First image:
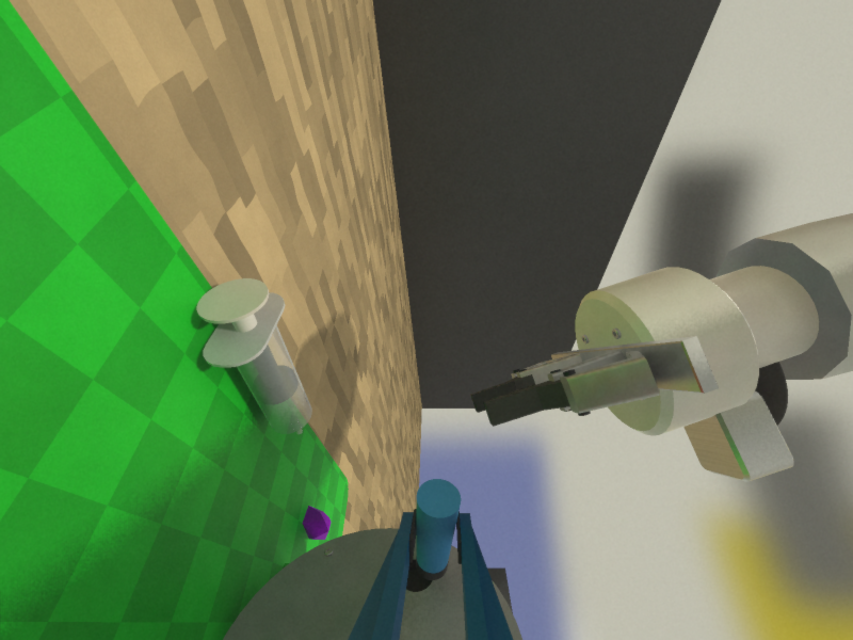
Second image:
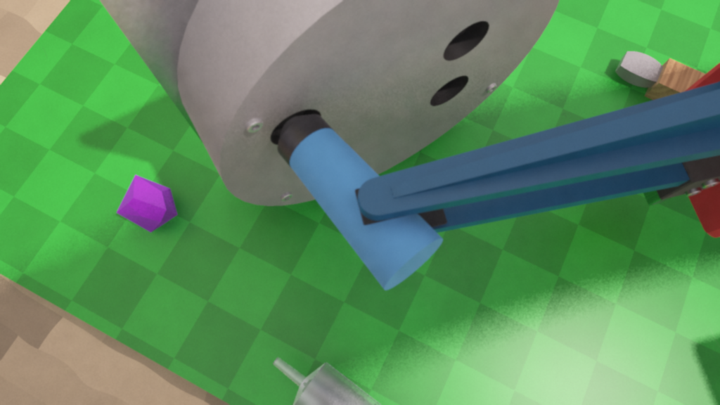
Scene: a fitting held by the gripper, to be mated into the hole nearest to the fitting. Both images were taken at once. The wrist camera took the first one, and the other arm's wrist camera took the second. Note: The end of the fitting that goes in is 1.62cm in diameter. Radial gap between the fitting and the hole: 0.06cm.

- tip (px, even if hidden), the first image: [431, 568]
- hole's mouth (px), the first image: [416, 574]
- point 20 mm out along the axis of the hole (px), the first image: [415, 544]
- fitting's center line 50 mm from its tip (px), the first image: [438, 502]
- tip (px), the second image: [292, 126]
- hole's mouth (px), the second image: [296, 127]
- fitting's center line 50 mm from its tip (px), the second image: [405, 254]
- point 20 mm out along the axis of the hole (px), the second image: [327, 180]
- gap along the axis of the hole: 2.8 mm
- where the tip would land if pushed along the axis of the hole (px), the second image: [288, 118]
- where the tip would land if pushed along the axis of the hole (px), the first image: [431, 572]
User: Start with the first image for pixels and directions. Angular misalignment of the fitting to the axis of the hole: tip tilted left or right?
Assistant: left
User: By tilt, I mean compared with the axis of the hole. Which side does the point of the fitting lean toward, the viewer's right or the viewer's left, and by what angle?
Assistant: The viewer's left, 4°
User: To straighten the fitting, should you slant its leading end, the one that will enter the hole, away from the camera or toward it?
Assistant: toward
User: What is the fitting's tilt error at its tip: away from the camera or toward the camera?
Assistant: The tip is off by 10° away from the camera.
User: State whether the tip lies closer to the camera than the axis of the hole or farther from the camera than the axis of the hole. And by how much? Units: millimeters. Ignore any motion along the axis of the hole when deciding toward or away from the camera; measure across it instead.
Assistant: farther, 1.0 mm
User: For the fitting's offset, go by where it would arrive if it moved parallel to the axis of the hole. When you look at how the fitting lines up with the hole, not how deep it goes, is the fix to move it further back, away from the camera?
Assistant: No
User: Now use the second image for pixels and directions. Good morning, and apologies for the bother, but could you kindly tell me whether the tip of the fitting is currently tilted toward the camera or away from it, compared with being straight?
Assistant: Away
